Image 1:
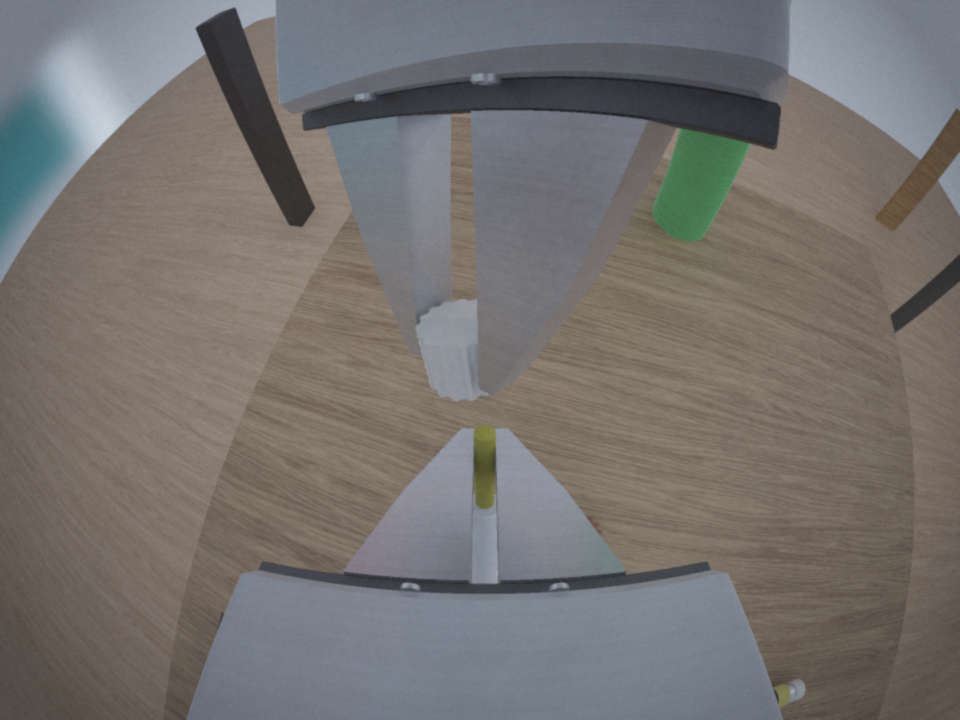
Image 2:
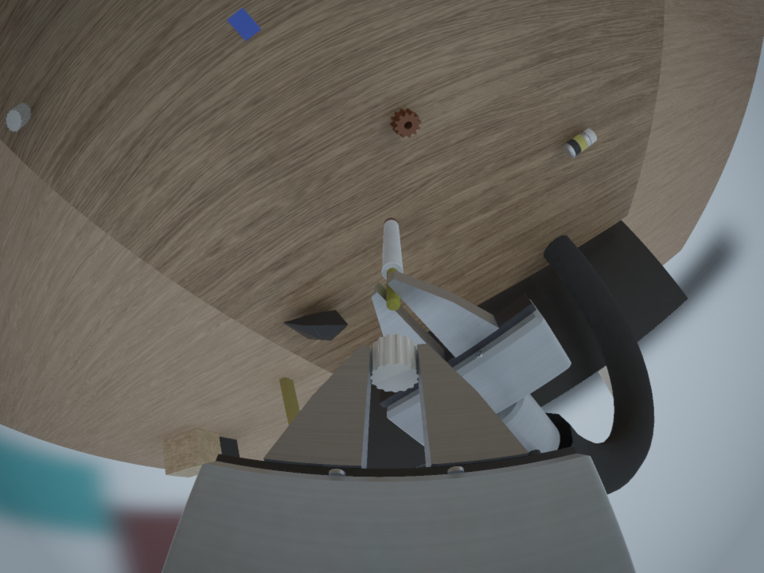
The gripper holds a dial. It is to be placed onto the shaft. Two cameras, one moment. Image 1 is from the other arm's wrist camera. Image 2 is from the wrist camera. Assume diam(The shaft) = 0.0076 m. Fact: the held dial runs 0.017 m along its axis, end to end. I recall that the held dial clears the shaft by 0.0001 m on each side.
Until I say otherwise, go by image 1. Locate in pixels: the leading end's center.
(466, 373)
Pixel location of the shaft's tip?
(484, 429)
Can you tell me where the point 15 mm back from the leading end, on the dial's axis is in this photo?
(459, 329)
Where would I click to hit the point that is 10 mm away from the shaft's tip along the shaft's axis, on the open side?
(484, 406)
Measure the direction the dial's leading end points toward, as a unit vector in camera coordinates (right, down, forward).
[0.10, 0.75, 0.65]
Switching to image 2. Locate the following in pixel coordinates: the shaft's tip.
(393, 306)
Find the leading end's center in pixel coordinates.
(394, 349)
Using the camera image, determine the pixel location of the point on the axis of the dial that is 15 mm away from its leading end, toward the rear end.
(394, 374)
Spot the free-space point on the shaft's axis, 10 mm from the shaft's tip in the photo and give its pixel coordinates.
(393, 316)
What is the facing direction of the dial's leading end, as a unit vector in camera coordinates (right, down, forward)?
[0.00, -0.60, 0.80]
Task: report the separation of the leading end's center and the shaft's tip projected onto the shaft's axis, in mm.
27 mm
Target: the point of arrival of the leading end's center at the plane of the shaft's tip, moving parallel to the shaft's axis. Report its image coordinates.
(393, 318)
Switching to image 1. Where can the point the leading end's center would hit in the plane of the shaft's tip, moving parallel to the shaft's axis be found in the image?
(469, 441)
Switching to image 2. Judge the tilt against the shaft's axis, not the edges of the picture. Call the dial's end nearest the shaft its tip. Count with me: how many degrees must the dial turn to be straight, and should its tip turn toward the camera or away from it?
9 degrees, away from the camera.
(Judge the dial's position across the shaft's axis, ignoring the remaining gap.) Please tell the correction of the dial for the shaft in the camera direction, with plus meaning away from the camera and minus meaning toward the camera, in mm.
-8 mm
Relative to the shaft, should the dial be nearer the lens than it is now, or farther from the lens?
Nearer
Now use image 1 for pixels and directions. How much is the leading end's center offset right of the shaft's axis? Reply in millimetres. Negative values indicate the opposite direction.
-5
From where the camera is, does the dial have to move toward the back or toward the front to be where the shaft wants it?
back
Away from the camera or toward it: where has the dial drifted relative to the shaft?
Toward it
